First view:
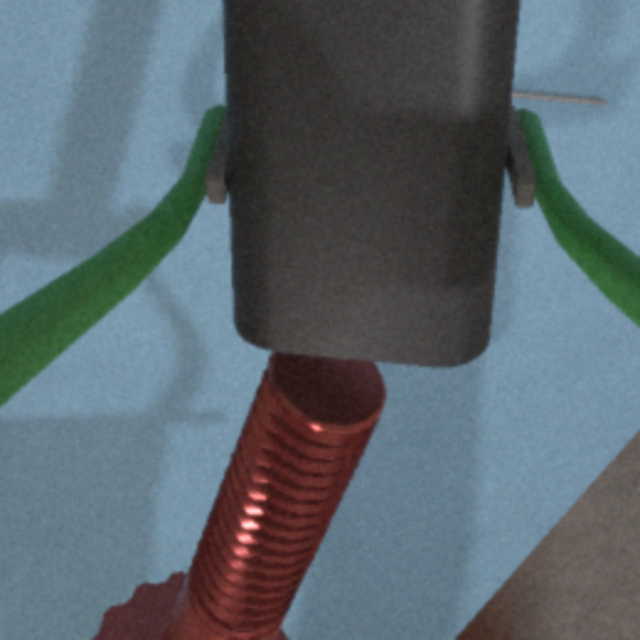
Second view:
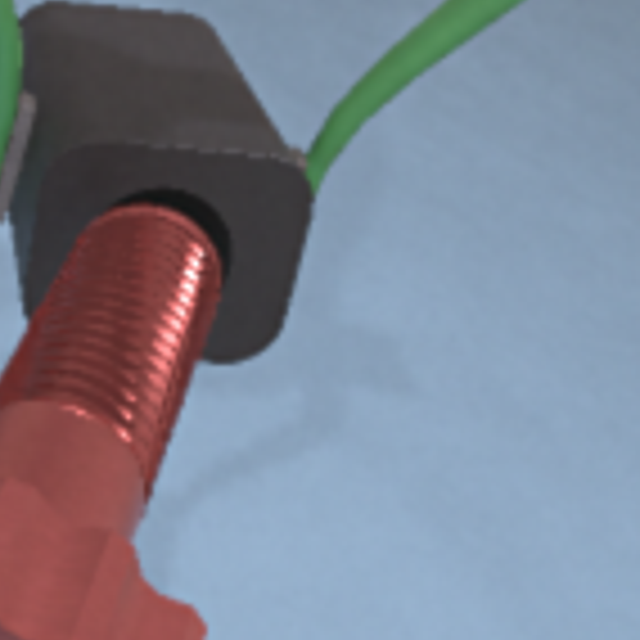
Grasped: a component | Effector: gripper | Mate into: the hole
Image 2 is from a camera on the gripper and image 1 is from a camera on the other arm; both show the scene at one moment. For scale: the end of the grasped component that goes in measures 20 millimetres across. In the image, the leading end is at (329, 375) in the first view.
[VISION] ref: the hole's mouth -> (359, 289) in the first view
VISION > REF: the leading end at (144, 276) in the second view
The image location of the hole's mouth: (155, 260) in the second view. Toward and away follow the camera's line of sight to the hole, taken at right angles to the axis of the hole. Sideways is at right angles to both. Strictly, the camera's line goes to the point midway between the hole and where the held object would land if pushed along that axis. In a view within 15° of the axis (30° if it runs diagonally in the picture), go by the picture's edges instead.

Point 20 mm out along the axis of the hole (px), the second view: (177, 324)
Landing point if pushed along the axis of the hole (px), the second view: (131, 234)
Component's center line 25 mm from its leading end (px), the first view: (284, 481)
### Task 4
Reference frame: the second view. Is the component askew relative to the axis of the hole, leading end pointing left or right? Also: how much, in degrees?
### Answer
17° right
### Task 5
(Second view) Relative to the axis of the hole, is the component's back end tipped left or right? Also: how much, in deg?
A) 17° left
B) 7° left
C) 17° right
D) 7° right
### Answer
A
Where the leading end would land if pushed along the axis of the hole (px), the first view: (330, 300)
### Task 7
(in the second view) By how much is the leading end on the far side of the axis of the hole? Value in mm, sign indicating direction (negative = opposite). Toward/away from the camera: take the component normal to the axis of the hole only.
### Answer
-5
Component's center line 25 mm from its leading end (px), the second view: (104, 364)
